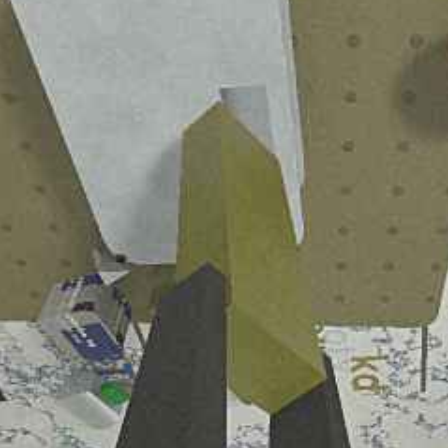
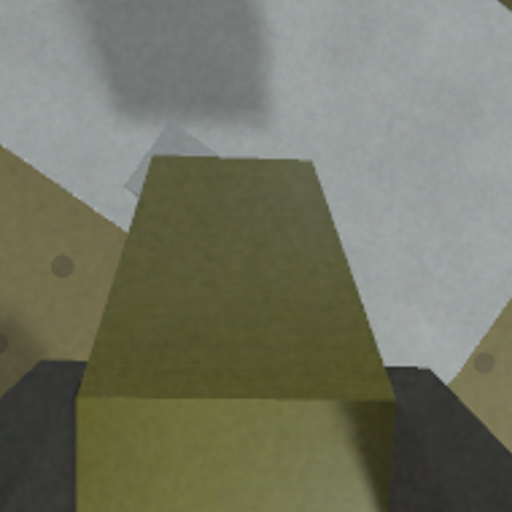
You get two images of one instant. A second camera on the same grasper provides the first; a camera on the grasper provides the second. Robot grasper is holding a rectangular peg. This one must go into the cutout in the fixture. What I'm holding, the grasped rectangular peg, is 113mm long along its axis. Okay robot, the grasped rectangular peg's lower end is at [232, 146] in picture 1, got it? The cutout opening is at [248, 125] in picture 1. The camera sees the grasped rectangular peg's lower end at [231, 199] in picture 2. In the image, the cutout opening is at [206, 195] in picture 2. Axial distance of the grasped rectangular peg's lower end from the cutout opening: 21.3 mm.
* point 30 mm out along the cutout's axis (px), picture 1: [241, 167]
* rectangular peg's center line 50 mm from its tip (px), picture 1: [238, 218]
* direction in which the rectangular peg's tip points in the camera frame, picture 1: [-0.11, -0.58, 0.81]
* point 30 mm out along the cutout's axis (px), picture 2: [206, 208]
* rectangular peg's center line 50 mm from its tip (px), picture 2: [232, 279]
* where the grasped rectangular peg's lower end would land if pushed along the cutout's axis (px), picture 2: [229, 191]
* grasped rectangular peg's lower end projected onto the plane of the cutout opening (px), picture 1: [237, 117]

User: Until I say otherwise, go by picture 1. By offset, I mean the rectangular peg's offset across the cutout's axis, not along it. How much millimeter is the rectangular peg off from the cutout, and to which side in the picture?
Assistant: 4.8 mm to the left

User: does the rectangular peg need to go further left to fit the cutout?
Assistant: no

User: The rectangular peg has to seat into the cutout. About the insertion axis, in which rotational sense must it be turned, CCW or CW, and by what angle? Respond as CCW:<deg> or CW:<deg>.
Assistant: CW:34

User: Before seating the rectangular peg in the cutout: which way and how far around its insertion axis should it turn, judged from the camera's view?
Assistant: clockwise 34°

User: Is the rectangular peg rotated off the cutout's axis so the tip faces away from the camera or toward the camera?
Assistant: away

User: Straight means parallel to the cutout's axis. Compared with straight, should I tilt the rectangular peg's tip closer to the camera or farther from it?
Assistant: Closer to the camera.

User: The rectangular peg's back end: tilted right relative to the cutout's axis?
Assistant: yes

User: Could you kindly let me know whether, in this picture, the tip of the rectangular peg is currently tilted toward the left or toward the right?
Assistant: The tip is tilted toward the left.

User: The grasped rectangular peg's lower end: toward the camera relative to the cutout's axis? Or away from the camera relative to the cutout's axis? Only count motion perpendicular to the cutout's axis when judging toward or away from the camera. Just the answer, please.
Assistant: toward

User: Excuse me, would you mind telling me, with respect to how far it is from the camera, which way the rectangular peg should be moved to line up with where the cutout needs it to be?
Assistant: Farther from the camera

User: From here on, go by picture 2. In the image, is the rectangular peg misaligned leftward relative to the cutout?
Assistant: No

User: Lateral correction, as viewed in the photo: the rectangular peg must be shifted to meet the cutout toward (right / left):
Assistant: Left

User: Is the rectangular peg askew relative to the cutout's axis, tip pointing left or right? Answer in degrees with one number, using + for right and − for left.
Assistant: 1

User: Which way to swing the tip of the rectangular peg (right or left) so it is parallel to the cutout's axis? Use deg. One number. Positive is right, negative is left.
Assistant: -1
